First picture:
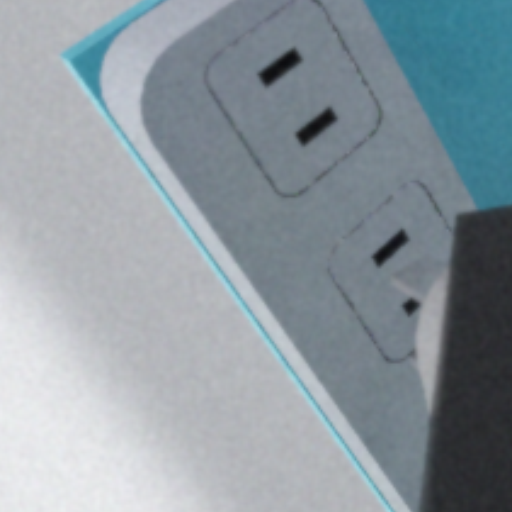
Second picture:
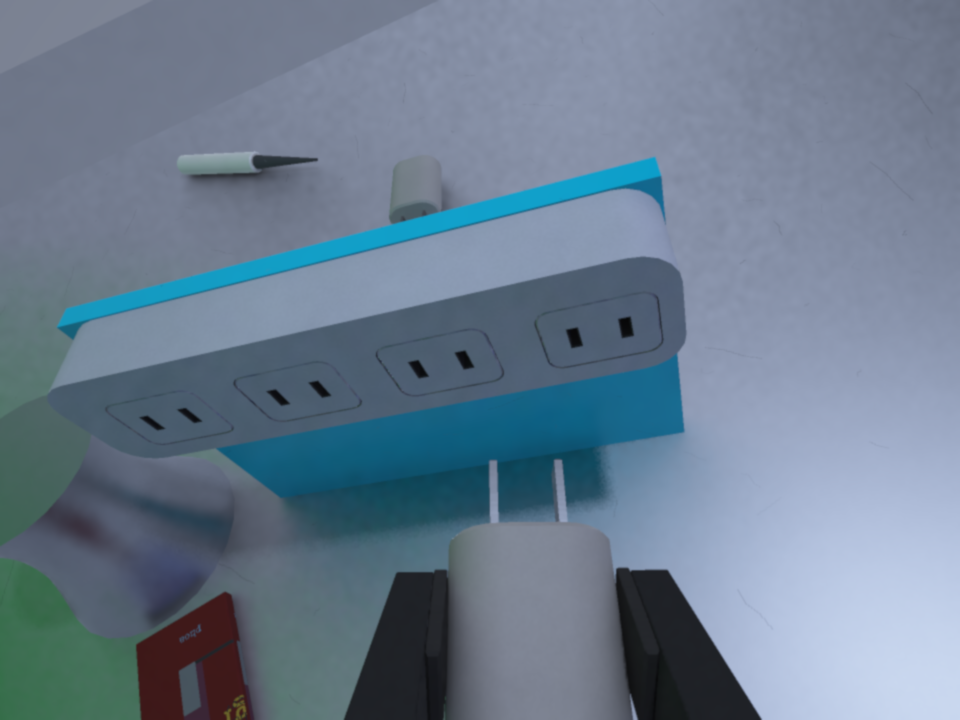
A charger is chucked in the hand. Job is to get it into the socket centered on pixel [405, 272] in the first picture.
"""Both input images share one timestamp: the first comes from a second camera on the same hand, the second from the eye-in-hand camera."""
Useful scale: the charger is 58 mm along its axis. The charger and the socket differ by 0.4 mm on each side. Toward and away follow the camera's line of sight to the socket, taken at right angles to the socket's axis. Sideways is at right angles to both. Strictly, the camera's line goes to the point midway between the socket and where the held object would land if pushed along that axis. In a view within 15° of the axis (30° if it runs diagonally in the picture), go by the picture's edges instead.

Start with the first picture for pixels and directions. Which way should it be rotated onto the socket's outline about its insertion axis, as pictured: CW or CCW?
CCW
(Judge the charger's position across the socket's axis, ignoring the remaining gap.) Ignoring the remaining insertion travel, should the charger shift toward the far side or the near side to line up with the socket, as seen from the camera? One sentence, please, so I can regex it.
It should shift toward the far side.
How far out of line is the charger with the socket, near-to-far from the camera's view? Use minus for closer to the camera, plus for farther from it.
-25 mm
